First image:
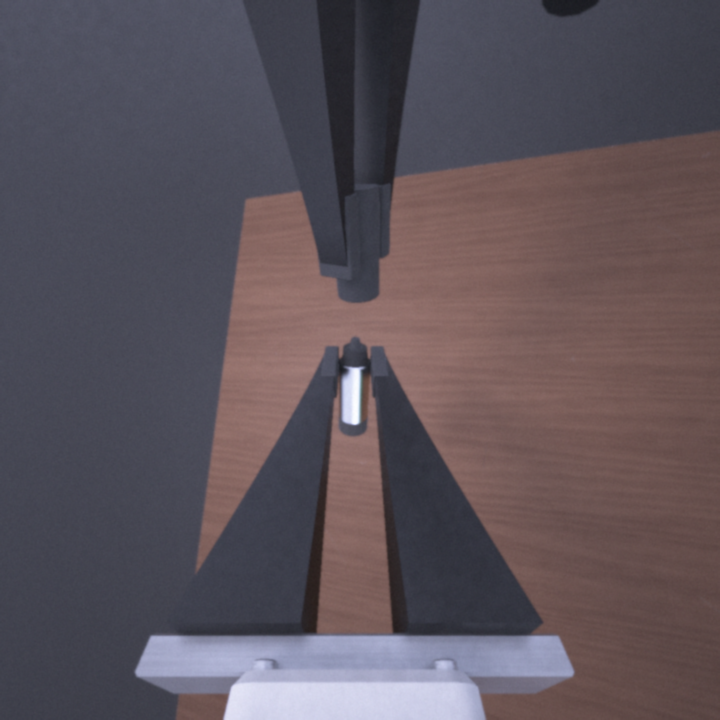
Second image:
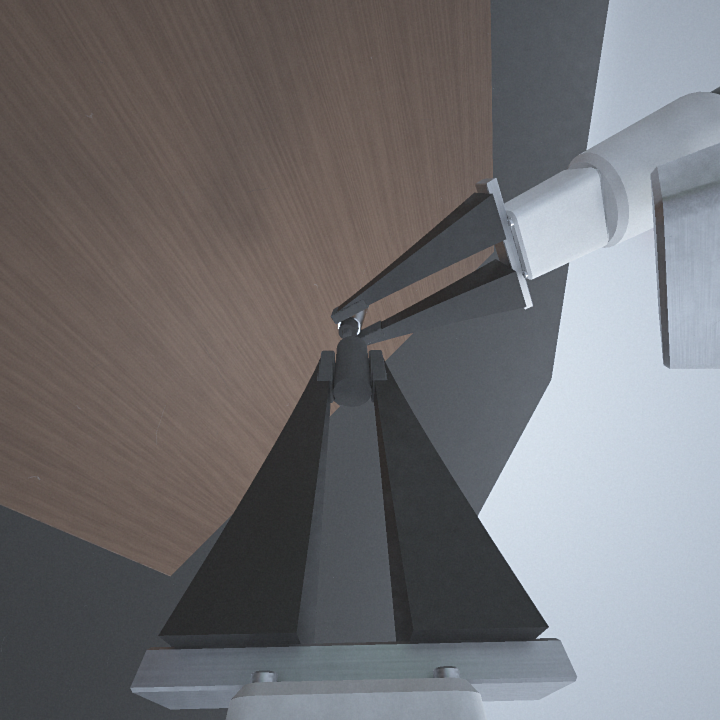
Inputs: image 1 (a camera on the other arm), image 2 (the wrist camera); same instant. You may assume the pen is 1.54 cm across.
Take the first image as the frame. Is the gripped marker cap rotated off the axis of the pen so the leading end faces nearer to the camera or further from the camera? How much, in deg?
further, 9 degrees
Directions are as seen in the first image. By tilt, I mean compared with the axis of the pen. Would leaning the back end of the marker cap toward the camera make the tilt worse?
Yes
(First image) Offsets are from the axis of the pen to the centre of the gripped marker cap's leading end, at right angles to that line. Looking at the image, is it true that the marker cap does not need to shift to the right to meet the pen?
Yes
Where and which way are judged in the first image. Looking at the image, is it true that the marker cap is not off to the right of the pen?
No
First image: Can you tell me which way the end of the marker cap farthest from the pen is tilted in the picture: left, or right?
Left
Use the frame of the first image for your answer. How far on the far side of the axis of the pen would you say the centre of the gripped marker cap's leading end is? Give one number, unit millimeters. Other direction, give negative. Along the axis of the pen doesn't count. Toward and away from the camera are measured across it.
-12
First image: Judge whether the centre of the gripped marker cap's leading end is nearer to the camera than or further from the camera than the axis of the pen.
nearer
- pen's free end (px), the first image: (355, 338)
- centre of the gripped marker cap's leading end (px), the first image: (358, 293)
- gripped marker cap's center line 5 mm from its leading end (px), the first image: (358, 283)
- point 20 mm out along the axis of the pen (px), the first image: (356, 303)
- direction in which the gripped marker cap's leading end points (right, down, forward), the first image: [0.06, 0.79, 0.61]
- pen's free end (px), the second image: (345, 336)
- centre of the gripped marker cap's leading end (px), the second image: (351, 349)
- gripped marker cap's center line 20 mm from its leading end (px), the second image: (352, 366)
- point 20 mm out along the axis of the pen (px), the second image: (340, 350)
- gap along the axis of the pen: 28 mm
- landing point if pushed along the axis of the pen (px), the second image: (358, 329)
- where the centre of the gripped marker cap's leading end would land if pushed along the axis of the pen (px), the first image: (357, 347)
